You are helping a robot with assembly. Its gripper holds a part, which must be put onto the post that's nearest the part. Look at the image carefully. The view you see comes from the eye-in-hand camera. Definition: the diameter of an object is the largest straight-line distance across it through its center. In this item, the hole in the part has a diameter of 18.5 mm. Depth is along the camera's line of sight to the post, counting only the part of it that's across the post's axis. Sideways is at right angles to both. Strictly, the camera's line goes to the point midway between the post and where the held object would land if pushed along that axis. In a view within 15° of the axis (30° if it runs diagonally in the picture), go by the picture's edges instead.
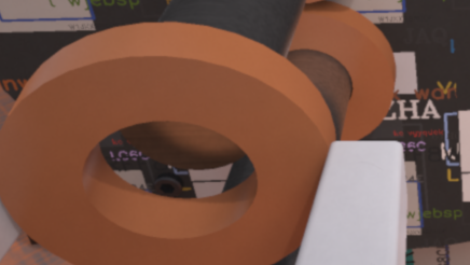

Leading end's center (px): (183, 144)
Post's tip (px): (187, 116)
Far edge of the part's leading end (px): (137, 239)
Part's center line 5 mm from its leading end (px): (174, 174)
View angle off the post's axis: 43°
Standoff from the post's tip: 4.5 mm
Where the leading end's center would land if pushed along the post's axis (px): (194, 119)

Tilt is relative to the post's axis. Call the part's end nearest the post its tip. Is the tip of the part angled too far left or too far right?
Too far left

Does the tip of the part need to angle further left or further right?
Further right
